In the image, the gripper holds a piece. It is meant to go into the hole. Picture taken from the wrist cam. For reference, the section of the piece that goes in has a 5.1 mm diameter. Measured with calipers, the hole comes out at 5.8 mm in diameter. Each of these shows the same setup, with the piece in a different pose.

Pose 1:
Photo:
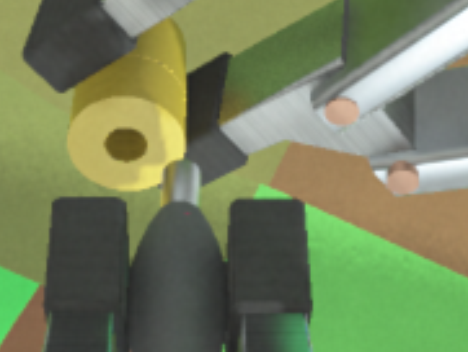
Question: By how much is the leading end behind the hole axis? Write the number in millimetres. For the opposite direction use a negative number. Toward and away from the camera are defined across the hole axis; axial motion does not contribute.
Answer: -2.3
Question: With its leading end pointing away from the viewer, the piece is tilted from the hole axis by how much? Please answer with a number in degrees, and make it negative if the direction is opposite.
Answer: -1
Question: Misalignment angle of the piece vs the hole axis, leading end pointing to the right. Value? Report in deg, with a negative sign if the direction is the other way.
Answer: 0
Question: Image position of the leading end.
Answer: (181, 172)
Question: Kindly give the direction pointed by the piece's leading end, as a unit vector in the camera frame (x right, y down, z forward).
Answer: [0.04, -0.70, 0.72]

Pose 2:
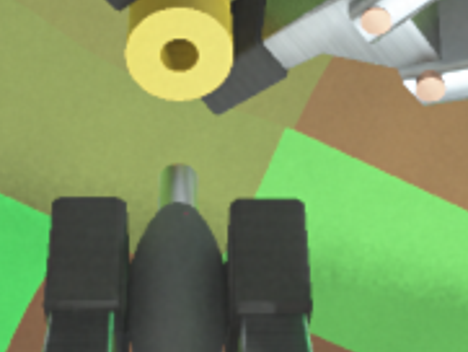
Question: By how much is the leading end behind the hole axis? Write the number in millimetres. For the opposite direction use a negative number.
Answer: 0.0
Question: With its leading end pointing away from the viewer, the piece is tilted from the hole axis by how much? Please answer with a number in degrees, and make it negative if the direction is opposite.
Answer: 0
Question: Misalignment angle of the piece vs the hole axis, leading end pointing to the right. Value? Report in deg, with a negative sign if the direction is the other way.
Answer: 0
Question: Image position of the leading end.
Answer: (178, 177)
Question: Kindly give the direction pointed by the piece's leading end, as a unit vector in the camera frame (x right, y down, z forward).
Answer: [0.02, -0.66, 0.75]

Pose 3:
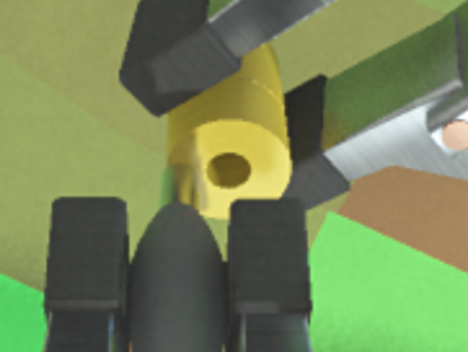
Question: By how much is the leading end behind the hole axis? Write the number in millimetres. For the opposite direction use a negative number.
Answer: +0.7
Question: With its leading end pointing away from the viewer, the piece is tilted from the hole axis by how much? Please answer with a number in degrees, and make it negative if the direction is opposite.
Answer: 0
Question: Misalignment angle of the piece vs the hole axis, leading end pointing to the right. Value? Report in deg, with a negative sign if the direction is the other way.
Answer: 0
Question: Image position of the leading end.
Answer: (178, 177)
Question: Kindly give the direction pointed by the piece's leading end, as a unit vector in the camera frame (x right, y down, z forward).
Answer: [0.03, -0.66, 0.75]

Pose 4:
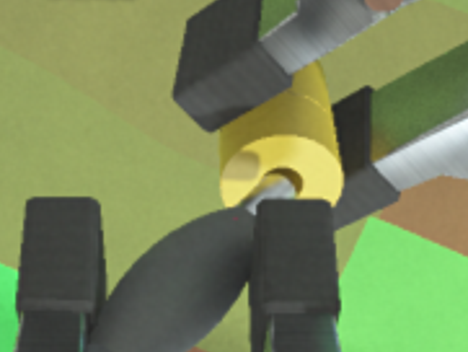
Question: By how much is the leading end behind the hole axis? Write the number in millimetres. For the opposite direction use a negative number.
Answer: -2.7
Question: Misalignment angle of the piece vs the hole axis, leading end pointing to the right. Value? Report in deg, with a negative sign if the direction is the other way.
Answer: +35
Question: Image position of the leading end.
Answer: (280, 189)
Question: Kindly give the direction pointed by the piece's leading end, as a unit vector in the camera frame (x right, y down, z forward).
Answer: [0.59, -0.55, 0.59]

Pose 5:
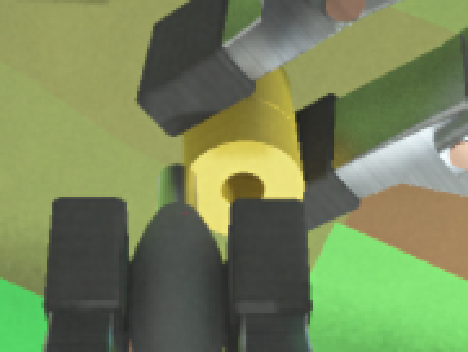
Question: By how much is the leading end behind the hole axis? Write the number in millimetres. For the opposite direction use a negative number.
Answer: -4.2
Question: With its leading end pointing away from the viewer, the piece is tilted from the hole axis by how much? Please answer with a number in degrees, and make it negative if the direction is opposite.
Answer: 0
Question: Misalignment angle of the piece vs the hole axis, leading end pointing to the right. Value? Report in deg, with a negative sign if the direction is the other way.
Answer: 0
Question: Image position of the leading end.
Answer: (177, 177)
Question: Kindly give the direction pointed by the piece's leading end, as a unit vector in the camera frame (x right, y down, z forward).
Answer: [0.02, -0.66, 0.75]

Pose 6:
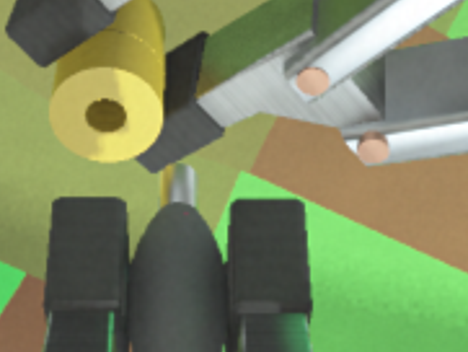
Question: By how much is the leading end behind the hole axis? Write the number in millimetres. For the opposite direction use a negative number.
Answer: -1.7
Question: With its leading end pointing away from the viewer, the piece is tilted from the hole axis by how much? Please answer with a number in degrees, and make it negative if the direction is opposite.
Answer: 0
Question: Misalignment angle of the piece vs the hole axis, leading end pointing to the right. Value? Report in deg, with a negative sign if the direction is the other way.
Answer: 0
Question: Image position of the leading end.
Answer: (178, 177)
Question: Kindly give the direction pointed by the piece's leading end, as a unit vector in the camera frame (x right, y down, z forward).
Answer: [0.02, -0.66, 0.75]

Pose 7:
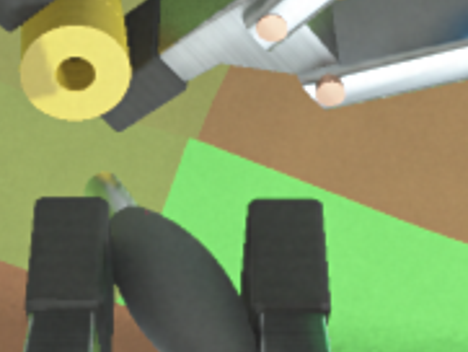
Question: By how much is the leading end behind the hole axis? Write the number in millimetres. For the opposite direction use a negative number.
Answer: +1.1
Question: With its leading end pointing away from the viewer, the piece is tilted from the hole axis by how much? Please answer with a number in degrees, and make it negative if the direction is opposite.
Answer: +1
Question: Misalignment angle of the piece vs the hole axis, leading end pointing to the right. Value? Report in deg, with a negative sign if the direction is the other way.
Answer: -20
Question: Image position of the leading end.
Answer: (100, 187)
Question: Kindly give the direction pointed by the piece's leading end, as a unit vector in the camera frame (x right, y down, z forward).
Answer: [-0.42, -0.57, 0.70]

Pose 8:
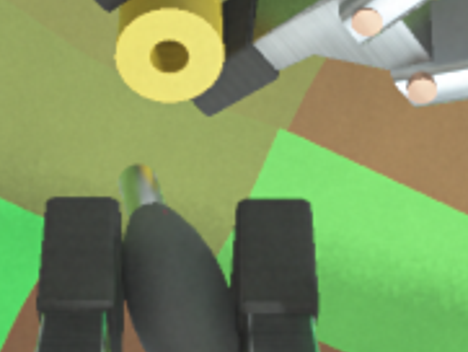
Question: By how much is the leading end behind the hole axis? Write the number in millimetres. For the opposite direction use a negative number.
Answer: +0.4
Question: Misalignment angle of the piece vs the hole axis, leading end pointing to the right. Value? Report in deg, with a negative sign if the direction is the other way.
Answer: -14
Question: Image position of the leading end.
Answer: (136, 178)
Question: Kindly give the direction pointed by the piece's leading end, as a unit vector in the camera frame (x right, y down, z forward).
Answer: [-0.22, -0.65, 0.73]
